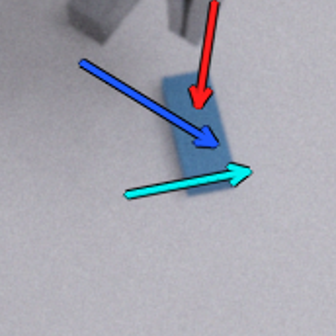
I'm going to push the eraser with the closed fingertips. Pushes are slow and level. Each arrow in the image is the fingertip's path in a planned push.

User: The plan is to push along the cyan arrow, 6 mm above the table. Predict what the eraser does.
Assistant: It slides, and turns counterclockwise by about 50° (seen from above).
